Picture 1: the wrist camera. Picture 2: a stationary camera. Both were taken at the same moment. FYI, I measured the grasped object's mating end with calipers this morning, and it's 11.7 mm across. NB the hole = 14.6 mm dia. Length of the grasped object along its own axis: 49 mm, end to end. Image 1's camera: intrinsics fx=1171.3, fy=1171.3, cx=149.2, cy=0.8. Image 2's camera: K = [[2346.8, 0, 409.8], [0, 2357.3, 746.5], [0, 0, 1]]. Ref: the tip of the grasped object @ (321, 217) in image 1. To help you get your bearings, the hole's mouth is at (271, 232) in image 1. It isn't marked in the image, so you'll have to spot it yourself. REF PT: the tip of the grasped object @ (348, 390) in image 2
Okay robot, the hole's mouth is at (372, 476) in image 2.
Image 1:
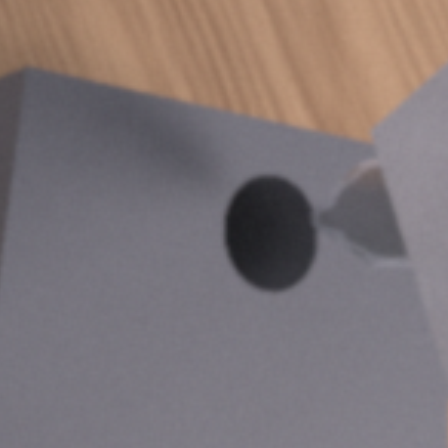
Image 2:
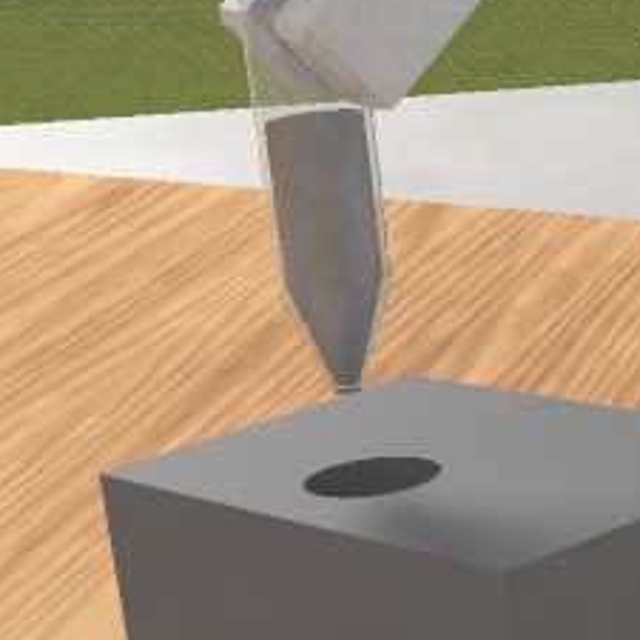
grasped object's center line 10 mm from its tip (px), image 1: (376, 212)
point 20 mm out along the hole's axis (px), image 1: (376, 224)
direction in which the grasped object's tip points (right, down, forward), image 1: [-0.49, 0.21, 0.84]
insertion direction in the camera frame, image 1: [-0.50, 0.21, 0.84]
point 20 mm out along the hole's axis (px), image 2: (347, 285)
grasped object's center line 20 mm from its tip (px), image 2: (323, 192)
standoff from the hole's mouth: 9.5 mm
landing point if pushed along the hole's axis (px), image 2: (360, 479)
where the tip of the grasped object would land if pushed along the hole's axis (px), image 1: (274, 221)

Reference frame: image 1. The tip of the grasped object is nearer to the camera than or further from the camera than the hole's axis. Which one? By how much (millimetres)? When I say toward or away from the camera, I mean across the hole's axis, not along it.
0.6 mm further

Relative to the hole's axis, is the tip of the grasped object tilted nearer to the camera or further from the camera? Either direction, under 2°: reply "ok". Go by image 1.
ok

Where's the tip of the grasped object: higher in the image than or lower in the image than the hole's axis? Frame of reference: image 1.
higher

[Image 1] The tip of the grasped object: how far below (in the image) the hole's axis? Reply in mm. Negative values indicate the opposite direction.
-1.3
